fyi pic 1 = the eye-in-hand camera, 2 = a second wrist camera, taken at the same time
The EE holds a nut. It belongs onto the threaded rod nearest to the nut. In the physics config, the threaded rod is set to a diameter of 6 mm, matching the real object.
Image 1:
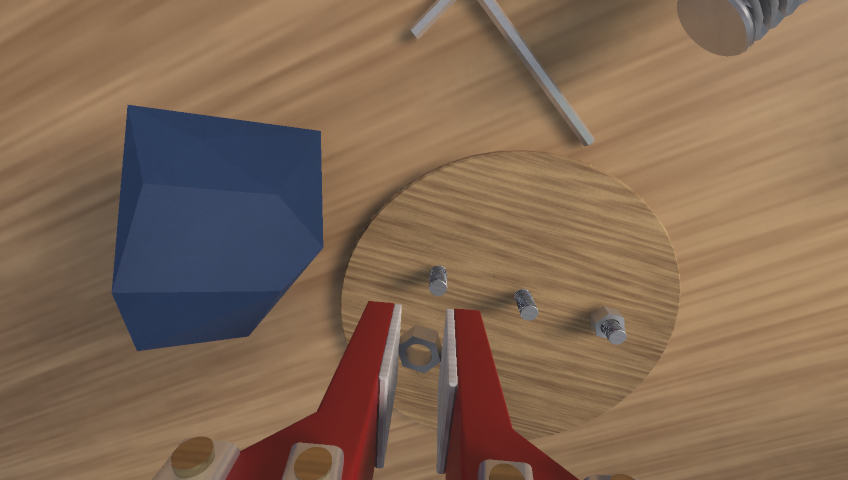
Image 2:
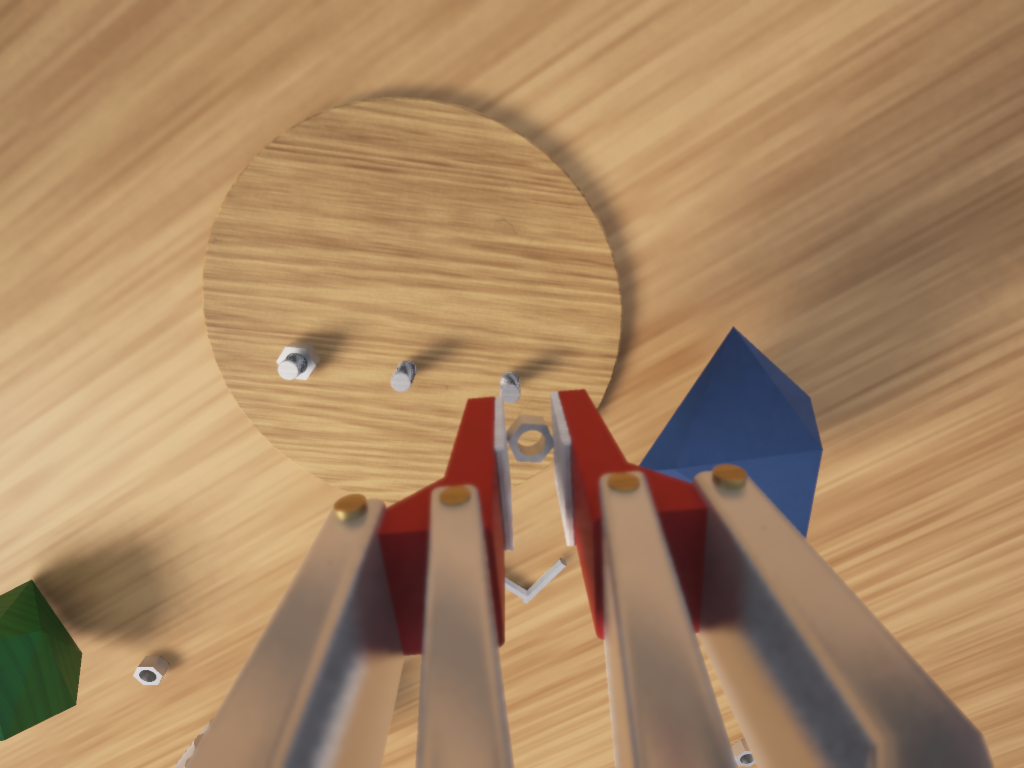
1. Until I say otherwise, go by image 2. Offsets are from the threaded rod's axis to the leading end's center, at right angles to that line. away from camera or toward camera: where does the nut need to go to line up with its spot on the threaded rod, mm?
away from camera, 1 mm
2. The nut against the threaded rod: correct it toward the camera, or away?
away
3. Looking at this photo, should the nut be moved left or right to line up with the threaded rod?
It should be moved left.
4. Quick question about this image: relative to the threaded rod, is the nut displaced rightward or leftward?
It's displaced rightward.
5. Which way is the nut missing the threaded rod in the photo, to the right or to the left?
It's missing it to the right.
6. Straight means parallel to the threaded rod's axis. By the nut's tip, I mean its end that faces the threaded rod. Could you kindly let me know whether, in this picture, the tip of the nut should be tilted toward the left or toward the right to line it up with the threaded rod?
The tip should be tilted toward the right.
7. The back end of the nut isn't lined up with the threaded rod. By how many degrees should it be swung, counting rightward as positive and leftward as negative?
-6°
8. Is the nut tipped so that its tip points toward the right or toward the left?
Its tip points toward the left.
